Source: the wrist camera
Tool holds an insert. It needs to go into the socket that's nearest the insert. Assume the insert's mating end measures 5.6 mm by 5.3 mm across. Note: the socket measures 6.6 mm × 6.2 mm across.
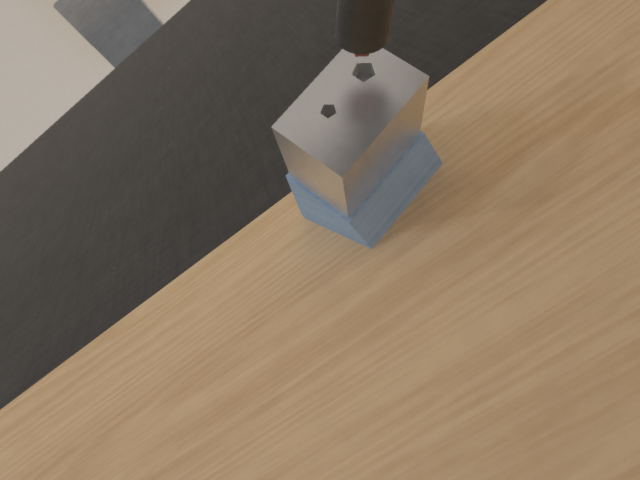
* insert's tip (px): x=361, y=50
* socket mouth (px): x=363, y=70
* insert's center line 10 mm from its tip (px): x=364, y=18
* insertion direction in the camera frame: [0.11, 0.30, 0.95]
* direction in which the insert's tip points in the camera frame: [0.00, 0.41, 0.91]
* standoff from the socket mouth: 11 mm
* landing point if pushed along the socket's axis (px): x=362, y=75

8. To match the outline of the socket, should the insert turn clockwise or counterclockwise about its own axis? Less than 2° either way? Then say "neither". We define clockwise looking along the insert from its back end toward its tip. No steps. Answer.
counterclockwise

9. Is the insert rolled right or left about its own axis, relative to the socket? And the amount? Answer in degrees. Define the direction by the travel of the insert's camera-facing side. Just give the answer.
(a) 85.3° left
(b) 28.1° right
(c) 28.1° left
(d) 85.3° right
c

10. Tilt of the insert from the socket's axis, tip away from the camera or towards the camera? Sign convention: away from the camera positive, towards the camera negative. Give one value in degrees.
-6.9

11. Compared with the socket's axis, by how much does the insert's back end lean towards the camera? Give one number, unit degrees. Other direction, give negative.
-6.9

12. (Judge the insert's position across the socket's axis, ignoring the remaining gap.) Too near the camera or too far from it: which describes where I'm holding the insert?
Too near the camera.

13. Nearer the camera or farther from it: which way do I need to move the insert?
Farther from it.
